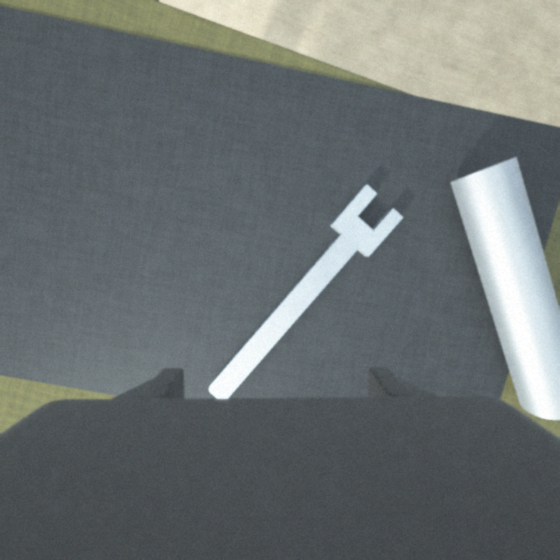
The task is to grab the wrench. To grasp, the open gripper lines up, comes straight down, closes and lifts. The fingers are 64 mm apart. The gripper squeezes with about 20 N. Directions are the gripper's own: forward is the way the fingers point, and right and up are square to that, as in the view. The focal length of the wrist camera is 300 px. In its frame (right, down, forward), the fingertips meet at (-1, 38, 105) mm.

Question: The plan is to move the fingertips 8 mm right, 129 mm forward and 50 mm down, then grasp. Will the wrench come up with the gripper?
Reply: No

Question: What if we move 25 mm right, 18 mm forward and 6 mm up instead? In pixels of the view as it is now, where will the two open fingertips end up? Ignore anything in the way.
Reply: (259, 353) and (416, 352)

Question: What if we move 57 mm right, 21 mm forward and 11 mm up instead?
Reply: (337, 339) and (490, 338)

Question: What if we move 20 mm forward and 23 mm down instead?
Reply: (201, 416) and (351, 415)

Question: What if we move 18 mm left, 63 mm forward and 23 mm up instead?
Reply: (185, 293) and (302, 292)
